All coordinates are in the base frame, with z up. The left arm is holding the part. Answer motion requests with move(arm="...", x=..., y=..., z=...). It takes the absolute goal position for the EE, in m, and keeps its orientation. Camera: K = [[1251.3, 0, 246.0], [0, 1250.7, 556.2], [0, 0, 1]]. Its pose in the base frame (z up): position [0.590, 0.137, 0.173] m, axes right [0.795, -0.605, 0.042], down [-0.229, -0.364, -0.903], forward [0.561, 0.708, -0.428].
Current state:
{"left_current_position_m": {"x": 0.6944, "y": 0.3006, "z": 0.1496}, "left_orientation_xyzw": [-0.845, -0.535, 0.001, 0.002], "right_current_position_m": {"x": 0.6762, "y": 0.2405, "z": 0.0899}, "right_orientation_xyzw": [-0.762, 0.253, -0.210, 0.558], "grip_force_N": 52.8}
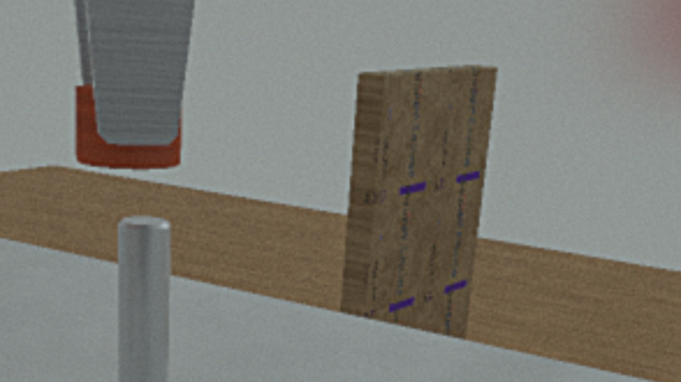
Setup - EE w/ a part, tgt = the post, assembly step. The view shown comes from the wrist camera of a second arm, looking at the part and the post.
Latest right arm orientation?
[-0.762, 0.253, -0.210, 0.558]
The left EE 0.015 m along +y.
move(arm="left", x=0.6944, y=0.3156, z=0.1496)
